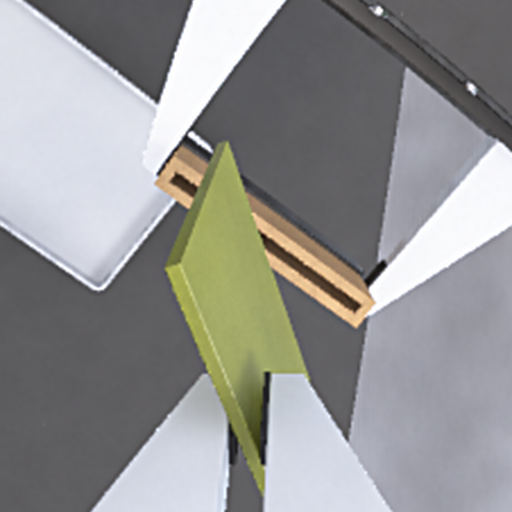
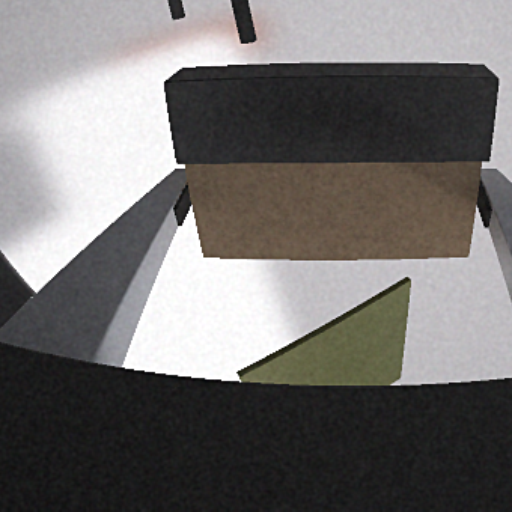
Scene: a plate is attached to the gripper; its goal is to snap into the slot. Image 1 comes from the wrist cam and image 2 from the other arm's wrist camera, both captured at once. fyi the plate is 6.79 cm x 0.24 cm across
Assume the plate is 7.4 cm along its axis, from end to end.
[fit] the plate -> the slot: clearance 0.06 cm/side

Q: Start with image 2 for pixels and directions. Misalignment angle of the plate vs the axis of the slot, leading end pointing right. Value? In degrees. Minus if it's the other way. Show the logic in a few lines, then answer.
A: Leading end at x=329, y=324
30 mm back along its center line: x=334, y=369
If it were straight, that would be at x=333, y=379
The difference has a component of 1.7 px right
At about 2.7 px/mm, that's 1.7 / 2.7 = 0.6 mm
Its back end leans asin(0.6 / 30) = 1° that way, so its leading end points left
Final answer: -1
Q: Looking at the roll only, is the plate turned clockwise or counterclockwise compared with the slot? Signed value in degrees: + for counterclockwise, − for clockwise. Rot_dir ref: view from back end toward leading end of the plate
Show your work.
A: Across its leading end, its midline runs from x=239, y=373 to x=408, y=278
Matched to the slot, that would run from x=229, y=322 to x=431, y=321
So it's rolled about 35° clockwise
Final answer: -35
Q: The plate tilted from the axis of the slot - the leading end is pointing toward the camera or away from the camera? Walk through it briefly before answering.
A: Leading end at x=329, y=324
30 mm back along its center line: x=334, y=369
If it were straight, that would be at x=333, y=379
The difference has a component of 9.7 px away from the camera
At about 2.06 px/mm, that's 9.7 / 2.06 = 4.7 mm
Its back end leans asin(4.7 / 30) = 9° that way, so its leading end points toward the camera
Final answer: toward
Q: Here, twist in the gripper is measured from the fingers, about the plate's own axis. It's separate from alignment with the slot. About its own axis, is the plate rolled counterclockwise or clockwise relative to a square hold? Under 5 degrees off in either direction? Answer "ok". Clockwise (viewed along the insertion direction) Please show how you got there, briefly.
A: Across its leading end, its midline runs from x=239, y=373 to x=408, y=278
Square in the fingers, that would run from x=258, y=394 to x=387, y=264
So it's rolled about 17° counterclockwise
Final answer: counterclockwise
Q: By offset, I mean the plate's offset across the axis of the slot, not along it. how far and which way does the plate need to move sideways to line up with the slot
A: 2.9 mm right
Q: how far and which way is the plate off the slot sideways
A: 2.9 mm left
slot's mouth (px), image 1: x=268, y=244
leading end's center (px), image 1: x=266, y=267
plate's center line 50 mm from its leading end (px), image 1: x=257, y=374
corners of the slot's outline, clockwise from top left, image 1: x=176, y=171, x=362, y=305, x=354, y=314, x=169, y=181
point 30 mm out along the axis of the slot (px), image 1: x=275, y=273
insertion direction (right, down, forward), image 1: [-0.11, -0.38, 0.92]
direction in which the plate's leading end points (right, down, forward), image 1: [-0.02, -0.50, 0.86]
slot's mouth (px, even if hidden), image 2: x=335, y=249
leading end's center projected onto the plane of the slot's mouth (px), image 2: x=324, y=249
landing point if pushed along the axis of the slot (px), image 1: x=260, y=239
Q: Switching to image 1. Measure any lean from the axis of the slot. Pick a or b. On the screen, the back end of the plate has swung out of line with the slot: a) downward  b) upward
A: a
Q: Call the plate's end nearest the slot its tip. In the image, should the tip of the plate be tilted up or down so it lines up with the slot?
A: down
